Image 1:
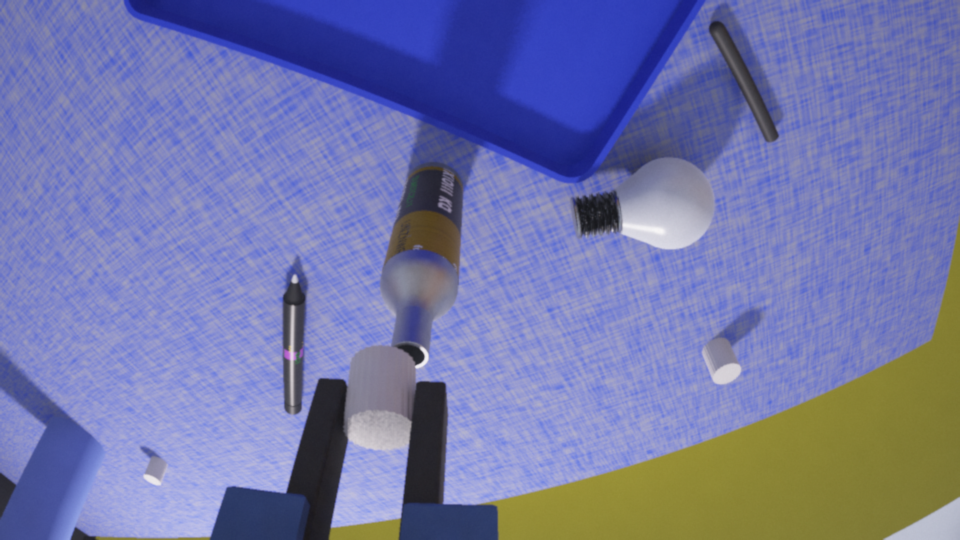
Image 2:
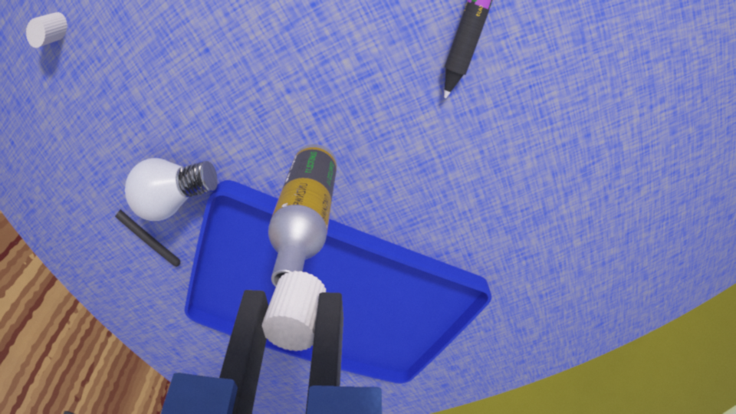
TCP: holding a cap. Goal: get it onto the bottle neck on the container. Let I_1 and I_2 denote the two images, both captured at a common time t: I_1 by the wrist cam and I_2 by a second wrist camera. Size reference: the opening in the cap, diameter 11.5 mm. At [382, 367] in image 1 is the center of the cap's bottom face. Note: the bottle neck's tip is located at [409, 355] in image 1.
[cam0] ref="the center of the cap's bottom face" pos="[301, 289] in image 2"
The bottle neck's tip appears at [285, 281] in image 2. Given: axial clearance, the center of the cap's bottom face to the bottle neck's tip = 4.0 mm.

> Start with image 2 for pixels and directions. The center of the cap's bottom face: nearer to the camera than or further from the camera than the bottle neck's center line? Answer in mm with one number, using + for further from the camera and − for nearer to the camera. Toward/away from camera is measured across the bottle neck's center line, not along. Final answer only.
-1.9
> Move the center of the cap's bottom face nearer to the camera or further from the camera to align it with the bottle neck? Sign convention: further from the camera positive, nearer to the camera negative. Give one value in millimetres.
1.9
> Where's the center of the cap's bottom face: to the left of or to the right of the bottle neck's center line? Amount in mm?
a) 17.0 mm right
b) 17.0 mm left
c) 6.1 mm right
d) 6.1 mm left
c
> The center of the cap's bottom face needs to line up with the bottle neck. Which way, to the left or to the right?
left
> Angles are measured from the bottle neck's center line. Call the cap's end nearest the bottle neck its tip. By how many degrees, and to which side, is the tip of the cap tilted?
5.2° to the right
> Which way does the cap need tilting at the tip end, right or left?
Left
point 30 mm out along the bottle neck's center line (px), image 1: [396, 456]
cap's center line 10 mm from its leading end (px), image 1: [381, 398]
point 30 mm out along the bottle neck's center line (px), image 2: [269, 351]
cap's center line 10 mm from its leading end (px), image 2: [295, 311]
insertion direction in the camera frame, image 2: [0.00, -0.54, 0.84]
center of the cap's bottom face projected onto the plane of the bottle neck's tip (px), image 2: [303, 281]
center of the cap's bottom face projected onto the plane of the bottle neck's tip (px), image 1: [385, 355]
